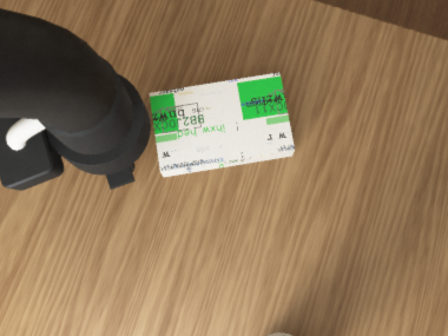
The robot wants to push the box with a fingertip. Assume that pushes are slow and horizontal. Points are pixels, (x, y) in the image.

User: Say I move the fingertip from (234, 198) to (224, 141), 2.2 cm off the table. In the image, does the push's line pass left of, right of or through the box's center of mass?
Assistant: Through it

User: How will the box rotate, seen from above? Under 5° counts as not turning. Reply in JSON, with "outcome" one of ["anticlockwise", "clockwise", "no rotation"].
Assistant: {"outcome": "no rotation"}
